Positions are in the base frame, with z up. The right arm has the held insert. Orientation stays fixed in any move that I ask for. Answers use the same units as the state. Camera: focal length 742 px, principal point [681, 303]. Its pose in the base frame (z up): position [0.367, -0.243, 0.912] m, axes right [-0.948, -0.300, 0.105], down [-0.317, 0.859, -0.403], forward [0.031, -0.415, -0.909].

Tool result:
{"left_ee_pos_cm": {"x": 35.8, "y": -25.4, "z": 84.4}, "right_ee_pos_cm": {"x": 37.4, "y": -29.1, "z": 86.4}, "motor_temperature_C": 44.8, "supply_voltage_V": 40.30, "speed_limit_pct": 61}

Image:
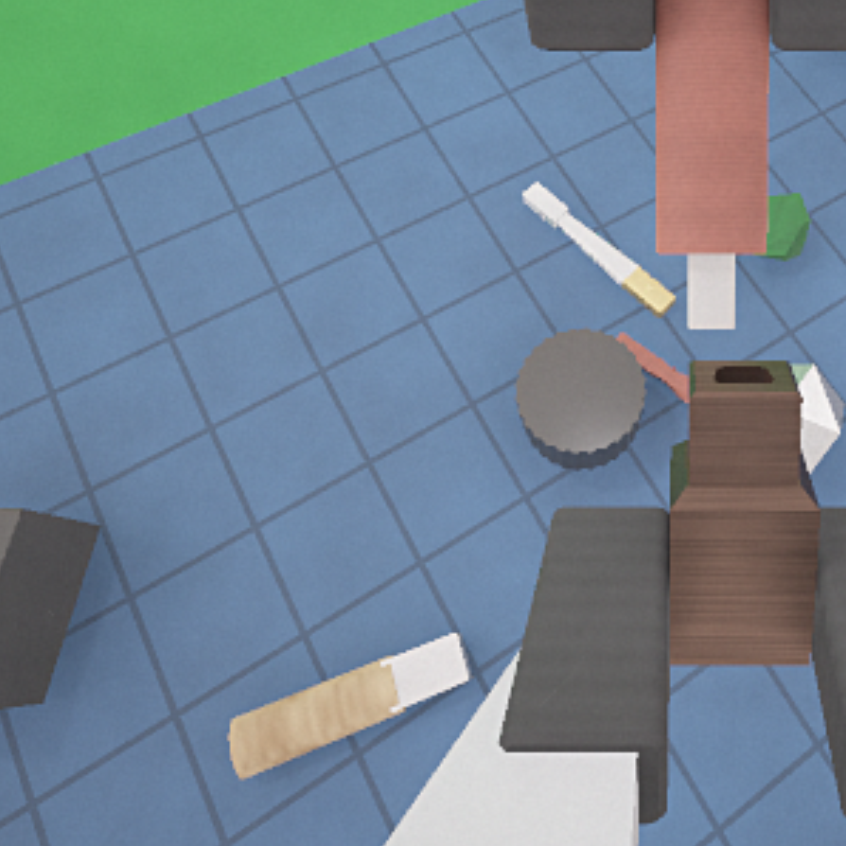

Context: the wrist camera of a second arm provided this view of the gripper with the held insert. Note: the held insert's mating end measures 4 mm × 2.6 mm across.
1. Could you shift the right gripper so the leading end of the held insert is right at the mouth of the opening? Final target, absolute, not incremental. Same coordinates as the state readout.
{"x": 37.1, "y": -28.5, "z": 87.1}
